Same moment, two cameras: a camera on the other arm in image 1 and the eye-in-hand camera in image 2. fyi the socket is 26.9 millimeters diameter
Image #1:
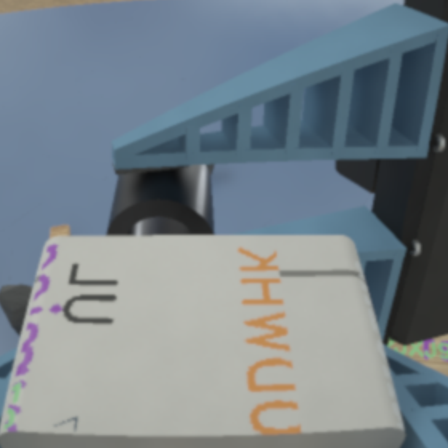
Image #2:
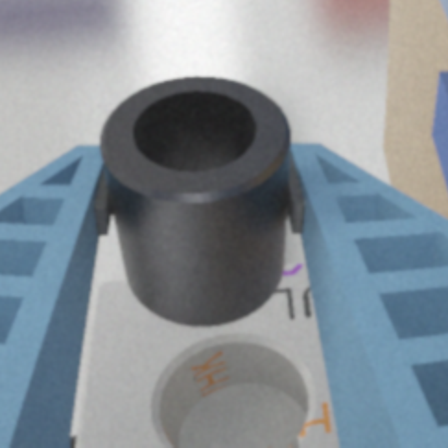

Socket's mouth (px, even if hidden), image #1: (220, 337)
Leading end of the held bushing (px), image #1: (160, 246)
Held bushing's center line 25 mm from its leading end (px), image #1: (164, 191)
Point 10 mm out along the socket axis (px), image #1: (218, 300)
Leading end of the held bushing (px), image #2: (204, 261)
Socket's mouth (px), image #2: (232, 401)
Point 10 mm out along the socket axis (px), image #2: (224, 376)
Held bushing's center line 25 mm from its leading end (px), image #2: (195, 148)
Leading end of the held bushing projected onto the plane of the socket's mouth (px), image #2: (225, 341)
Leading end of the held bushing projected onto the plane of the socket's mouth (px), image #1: (154, 335)
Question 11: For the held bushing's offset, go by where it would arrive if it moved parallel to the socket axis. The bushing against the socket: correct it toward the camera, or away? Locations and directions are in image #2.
toward the camera
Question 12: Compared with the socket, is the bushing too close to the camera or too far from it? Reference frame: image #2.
Too far
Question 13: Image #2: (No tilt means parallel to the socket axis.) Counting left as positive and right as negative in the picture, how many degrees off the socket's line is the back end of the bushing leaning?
-6°
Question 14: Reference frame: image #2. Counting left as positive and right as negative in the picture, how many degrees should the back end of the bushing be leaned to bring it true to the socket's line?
6°
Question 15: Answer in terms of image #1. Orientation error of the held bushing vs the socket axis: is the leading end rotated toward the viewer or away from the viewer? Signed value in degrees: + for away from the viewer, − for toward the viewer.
-6
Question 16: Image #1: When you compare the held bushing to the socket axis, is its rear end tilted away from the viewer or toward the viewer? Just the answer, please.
Away
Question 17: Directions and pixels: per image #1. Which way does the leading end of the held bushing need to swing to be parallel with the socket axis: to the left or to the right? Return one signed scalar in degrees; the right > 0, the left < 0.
-1
